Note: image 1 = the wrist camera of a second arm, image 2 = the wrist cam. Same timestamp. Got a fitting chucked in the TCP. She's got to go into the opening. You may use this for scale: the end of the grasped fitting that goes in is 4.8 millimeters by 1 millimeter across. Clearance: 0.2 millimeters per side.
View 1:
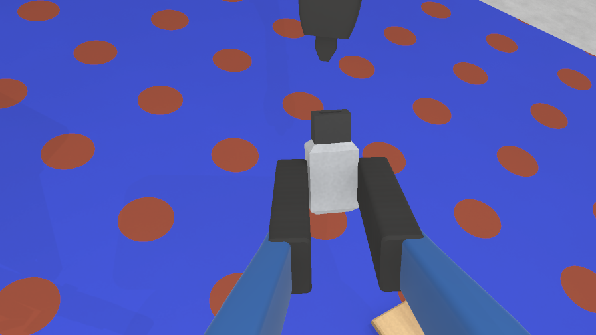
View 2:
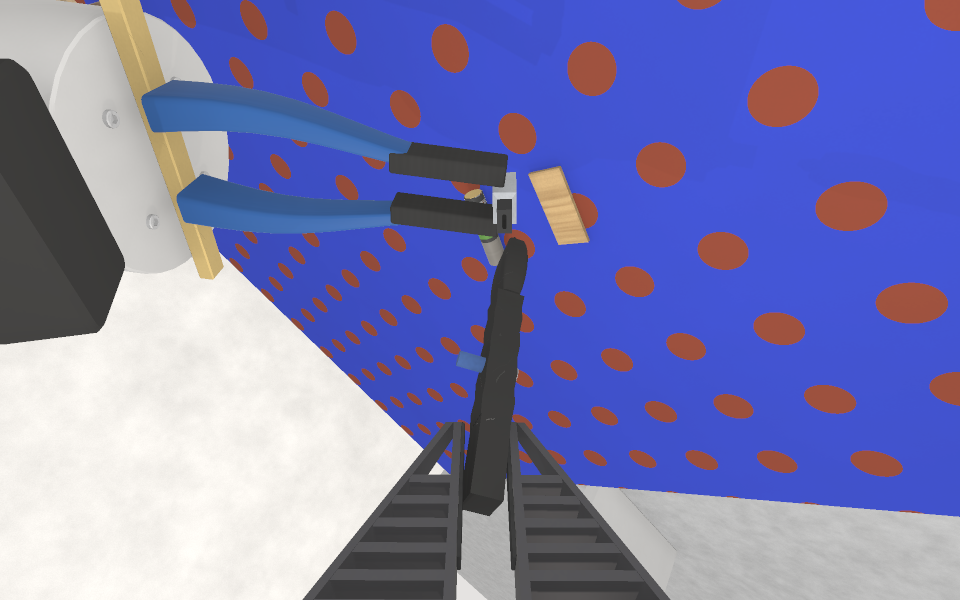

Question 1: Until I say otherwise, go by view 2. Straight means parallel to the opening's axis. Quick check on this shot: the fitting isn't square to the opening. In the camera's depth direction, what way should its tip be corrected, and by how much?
Away from the camera, 5°
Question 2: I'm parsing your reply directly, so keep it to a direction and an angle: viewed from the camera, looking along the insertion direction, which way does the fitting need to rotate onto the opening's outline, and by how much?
counterclockwise 20°
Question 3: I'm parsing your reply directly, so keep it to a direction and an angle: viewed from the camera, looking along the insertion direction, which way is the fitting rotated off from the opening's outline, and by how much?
clockwise 20°
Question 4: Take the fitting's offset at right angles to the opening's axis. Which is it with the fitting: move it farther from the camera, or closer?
Move it farther from the camera, 0.8 mm.
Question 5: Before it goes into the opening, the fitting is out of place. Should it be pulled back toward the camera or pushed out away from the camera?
Pushed out
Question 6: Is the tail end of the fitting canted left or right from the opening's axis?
left
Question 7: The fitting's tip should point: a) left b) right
a
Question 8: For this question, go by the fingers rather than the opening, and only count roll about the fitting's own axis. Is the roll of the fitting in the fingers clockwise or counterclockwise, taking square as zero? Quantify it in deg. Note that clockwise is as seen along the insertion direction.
clockwise, 16°
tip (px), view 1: (324, 61)
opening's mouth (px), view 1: (330, 112)
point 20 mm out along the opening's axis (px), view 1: (329, 20)
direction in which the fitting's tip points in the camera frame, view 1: [-0.07, 0.91, 0.40]
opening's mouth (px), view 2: (504, 221)
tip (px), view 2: (513, 239)
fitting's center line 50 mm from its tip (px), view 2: (495, 383)
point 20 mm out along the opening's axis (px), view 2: (503, 259)
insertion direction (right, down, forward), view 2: [0.05, -0.64, 0.76]
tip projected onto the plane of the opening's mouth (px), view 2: (513, 219)
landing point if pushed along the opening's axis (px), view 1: (325, 109)
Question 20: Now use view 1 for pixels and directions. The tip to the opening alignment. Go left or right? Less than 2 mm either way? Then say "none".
none
